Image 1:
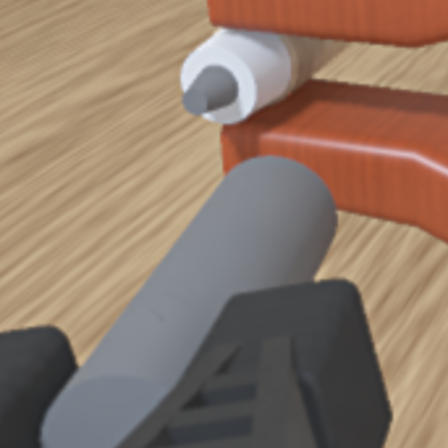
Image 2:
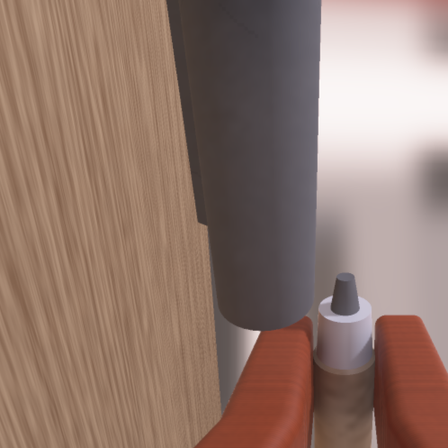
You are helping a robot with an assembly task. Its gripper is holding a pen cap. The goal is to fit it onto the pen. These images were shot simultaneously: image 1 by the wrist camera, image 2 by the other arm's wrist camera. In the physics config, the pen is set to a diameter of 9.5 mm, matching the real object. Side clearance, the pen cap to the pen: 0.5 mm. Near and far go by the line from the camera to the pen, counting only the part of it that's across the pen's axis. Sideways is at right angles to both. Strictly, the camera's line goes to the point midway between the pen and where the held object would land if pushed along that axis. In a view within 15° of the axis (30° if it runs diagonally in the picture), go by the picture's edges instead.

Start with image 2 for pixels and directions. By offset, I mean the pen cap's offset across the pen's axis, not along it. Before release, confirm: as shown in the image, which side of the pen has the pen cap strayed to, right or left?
Left

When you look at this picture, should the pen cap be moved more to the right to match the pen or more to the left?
right

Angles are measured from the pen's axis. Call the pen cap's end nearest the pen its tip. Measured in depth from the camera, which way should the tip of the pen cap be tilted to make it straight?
Toward the camera

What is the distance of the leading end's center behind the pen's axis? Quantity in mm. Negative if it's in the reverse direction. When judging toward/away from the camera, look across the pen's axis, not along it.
-7.9
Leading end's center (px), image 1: [276, 214]
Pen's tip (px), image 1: [194, 102]
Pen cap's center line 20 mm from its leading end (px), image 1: [228, 291]
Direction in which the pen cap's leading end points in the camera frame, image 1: [0.02, -0.41, 0.91]
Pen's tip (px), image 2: [345, 276]
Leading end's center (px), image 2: [266, 297]
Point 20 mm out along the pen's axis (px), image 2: [347, 149]
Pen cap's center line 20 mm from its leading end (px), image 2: [259, 163]
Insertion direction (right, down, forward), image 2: [-0.01, 0.93, 0.37]
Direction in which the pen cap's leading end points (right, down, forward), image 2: [-0.05, 0.84, 0.54]
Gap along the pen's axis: 1.3 mm
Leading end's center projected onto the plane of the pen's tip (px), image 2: [267, 306]
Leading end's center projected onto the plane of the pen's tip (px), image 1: [281, 209]
